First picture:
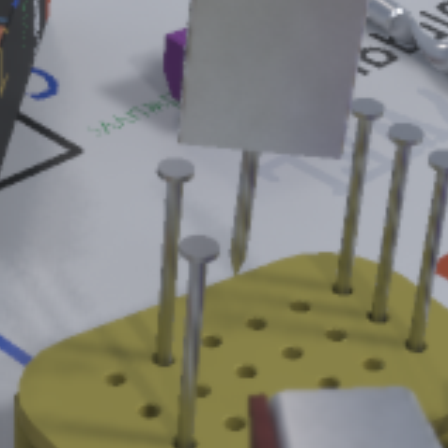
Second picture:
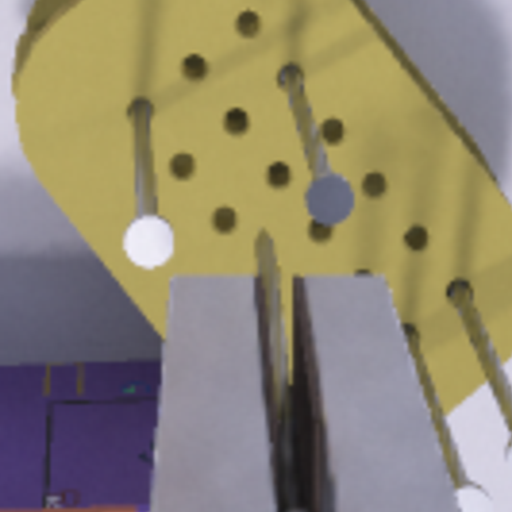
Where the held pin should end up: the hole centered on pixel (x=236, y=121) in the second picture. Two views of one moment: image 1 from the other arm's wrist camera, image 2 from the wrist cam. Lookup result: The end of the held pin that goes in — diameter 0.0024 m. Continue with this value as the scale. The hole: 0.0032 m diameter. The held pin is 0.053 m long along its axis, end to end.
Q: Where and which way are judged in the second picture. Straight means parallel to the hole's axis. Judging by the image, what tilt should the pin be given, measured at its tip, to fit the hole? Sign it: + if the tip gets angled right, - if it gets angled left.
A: -3.3°
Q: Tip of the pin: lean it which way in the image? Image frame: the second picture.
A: Left
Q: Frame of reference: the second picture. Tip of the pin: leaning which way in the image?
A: Right
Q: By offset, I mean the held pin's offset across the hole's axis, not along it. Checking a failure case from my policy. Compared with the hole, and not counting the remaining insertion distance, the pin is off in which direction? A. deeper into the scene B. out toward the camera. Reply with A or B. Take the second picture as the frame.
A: A
